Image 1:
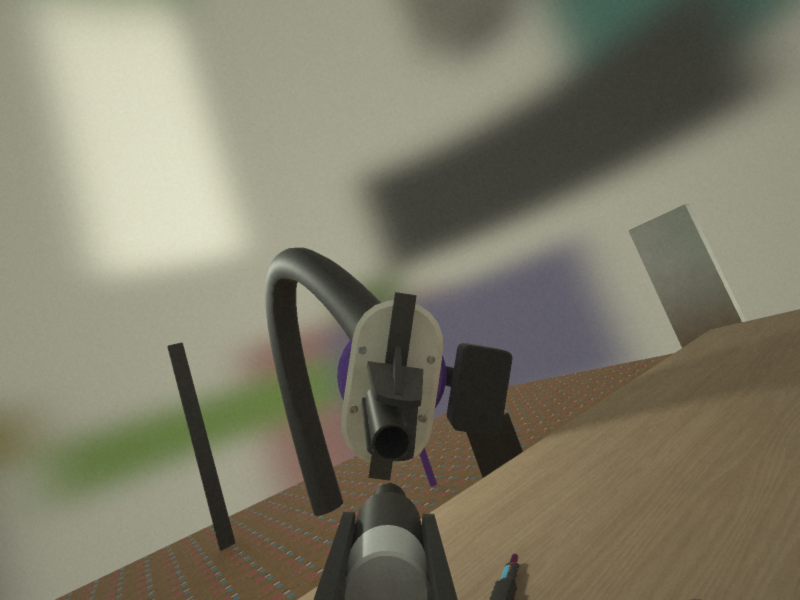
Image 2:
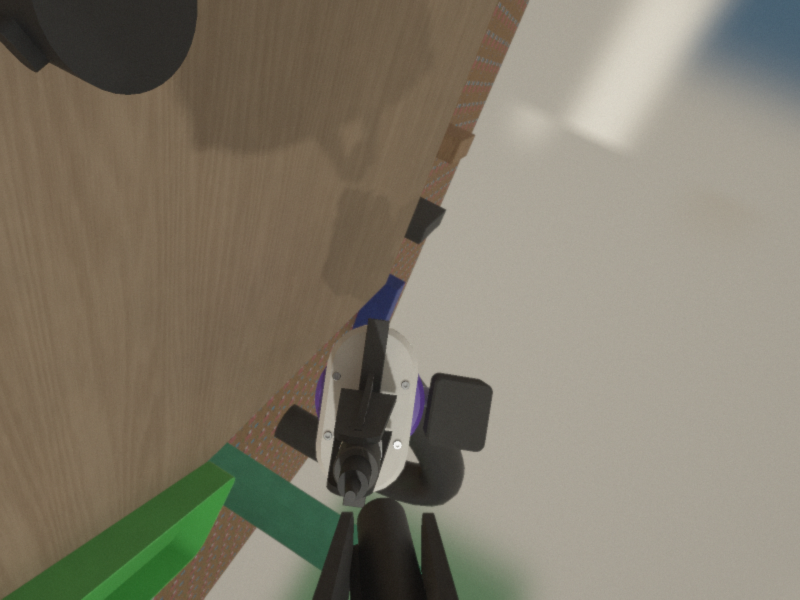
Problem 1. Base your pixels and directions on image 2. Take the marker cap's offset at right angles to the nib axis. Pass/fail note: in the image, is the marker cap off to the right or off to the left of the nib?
Off to the right
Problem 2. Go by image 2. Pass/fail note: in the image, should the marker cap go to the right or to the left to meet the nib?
To the left
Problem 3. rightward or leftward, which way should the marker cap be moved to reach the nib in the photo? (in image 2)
leftward
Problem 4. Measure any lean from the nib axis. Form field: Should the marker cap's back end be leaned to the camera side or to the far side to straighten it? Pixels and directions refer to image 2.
The back end should be leaned 7.7° to the camera side.
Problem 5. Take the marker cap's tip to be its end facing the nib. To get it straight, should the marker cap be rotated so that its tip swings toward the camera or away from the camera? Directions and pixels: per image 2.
Away from the camera
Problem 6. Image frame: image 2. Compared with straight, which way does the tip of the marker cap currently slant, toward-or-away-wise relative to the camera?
Toward the camera
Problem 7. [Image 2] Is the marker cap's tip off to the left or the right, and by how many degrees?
The left, 8.7°
